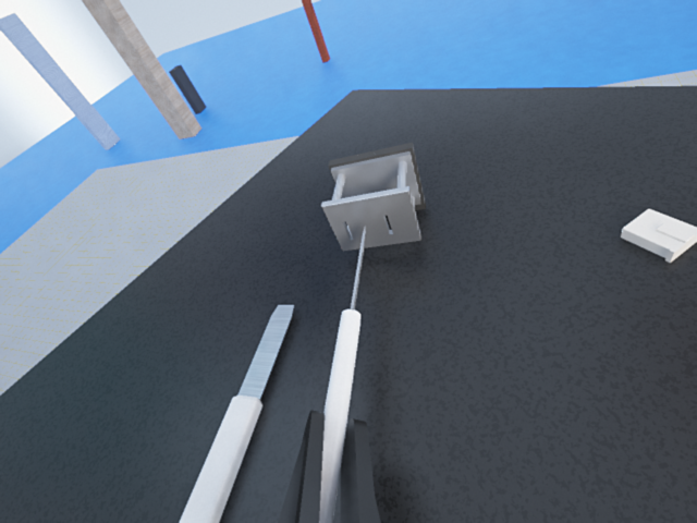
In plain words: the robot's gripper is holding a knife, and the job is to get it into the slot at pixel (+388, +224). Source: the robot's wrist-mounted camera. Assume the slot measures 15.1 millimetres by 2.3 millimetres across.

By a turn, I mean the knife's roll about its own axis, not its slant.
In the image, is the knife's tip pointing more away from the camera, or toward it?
away
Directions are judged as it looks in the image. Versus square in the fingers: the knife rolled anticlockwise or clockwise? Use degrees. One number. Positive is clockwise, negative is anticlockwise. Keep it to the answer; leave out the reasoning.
-13
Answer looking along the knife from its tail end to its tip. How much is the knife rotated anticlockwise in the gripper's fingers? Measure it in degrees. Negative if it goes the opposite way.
13
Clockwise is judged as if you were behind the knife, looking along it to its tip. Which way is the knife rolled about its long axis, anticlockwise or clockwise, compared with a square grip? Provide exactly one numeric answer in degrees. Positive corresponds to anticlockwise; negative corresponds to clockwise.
13
